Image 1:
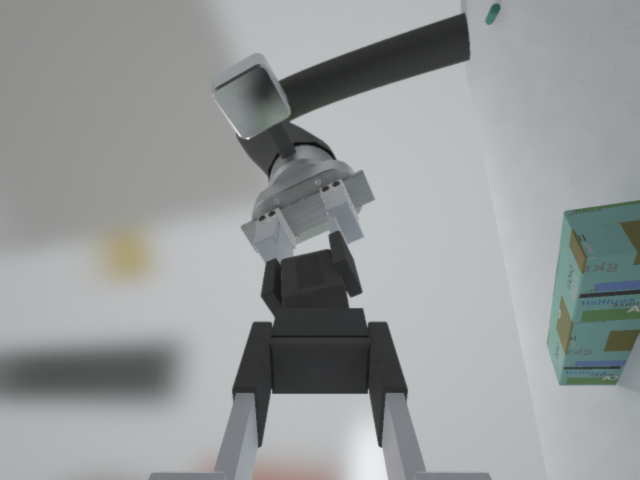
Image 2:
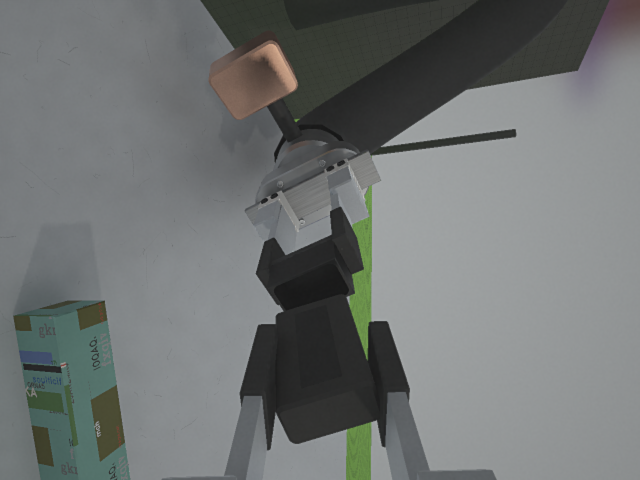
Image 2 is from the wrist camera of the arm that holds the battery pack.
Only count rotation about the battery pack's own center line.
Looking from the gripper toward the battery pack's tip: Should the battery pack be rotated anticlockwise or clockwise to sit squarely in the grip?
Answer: Clockwise

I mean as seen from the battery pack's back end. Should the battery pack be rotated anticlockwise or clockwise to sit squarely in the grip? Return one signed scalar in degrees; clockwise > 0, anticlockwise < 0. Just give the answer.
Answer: 14
